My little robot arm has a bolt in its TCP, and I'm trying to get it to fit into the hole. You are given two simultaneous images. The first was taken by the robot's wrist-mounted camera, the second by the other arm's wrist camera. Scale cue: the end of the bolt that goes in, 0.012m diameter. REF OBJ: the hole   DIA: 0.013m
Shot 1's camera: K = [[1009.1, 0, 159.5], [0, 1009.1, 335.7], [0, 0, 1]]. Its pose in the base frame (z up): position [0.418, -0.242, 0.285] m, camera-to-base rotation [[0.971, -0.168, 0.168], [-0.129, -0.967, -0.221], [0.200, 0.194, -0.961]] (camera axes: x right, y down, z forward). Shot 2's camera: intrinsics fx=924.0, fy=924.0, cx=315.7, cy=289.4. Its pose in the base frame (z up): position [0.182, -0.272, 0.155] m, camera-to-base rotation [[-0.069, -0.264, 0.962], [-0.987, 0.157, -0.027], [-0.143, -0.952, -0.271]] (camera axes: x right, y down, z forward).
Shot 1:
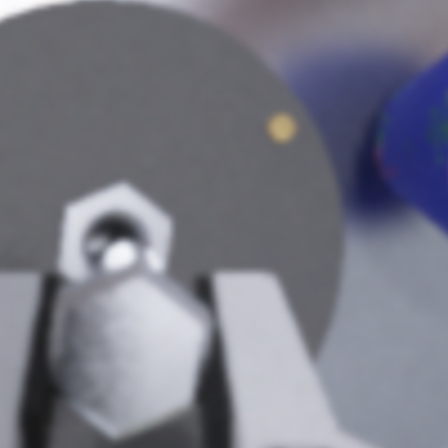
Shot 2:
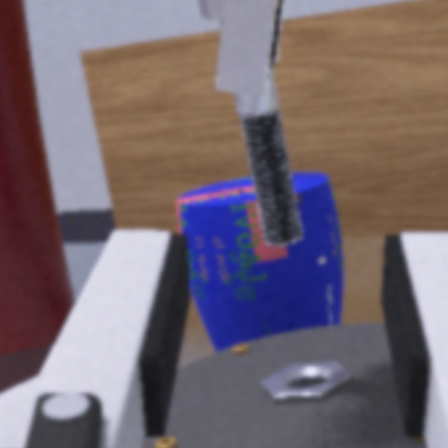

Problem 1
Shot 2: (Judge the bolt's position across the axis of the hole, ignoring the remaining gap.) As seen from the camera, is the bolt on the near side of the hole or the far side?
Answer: near

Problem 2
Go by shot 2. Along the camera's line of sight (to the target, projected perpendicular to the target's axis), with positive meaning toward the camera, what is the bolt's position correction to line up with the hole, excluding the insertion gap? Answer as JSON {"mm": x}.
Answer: {"mm": -5}

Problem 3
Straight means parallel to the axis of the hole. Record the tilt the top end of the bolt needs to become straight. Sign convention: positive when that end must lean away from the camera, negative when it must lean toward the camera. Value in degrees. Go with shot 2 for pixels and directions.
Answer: 10°

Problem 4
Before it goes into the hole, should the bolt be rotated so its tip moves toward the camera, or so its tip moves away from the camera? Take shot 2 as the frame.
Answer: It should be rotated so its tip moves toward the camera.

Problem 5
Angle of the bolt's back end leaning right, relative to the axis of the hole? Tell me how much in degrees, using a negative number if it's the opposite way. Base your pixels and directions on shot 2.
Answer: -2
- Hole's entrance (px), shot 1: (116, 245)
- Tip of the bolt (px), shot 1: (128, 273)
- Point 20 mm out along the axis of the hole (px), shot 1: (130, 255)
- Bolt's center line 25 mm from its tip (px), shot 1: (128, 293)
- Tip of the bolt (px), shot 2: (283, 238)
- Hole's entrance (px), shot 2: (306, 377)
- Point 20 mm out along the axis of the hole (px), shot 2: (296, 316)
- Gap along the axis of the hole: 46 mm
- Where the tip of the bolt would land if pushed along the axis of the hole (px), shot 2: (306, 383)
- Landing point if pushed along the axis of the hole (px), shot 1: (95, 247)

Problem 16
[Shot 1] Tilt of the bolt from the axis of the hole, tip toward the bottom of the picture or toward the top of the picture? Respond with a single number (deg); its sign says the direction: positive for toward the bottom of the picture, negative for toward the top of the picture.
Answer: 0

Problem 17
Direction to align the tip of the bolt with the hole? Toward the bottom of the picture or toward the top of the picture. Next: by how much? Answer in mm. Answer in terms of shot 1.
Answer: 0 mm
